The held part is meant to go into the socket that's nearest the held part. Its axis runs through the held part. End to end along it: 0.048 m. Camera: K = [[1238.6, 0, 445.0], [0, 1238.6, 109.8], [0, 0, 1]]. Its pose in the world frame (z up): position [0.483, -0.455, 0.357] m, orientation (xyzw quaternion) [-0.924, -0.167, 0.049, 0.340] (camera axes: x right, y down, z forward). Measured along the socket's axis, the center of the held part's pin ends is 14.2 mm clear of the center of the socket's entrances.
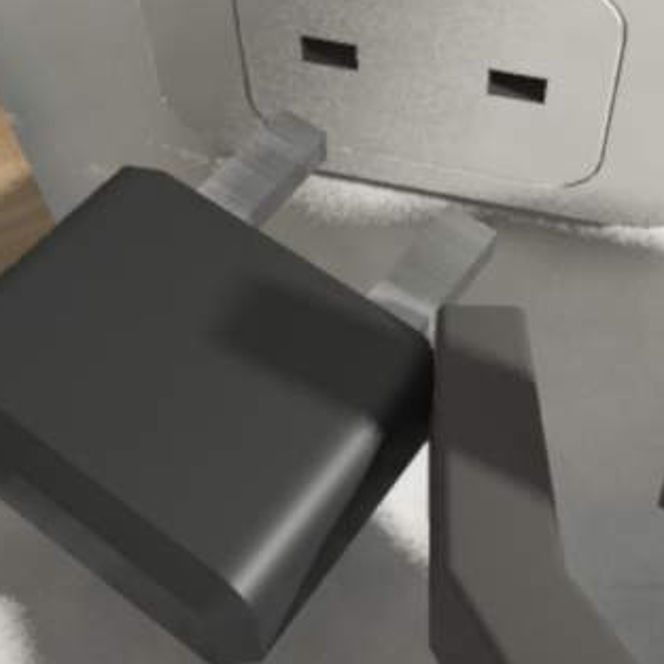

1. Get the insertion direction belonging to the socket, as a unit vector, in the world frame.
[-0.13, 0.99, 0.00]
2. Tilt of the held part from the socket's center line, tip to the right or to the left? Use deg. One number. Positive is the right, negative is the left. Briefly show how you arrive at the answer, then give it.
Tip at [388, 177]
30 mm back along its center line: [202, 377]
If it were straight, that would be at [310, 427]
The difference has a component of 118.8 px to the left
At about 10.66 px/mm, that's 118.8 / 10.66 = 11.1 mm
Its back end leans asin(11.1 / 30) = 22° that way, so its tip points to the right
Answer: 22
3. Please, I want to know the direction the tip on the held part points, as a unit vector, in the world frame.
[0.24, 0.97, -0.04]
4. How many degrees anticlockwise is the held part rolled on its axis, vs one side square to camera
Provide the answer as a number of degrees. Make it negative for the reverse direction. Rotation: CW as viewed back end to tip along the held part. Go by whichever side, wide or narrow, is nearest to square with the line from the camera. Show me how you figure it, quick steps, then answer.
Across its tip, its midline runs from [286, 117] to [497, 241]
Square to the camera, that would run from [292, 88] to [483, 266]
So it's rolled about 24° anticlockwise
Answer: 24
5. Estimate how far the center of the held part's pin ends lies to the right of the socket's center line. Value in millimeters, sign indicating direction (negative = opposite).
0.0
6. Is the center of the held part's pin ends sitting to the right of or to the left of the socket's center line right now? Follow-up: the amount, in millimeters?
0.0 mm
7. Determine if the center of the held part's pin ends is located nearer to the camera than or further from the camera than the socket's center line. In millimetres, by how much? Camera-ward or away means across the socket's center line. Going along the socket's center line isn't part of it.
Further, 2.3 mm
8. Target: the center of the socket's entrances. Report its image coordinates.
[422, 69]
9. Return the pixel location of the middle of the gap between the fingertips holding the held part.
[189, 356]
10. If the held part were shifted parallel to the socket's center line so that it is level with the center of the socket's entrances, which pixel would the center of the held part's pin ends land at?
[418, 82]
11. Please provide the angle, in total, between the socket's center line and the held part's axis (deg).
22°
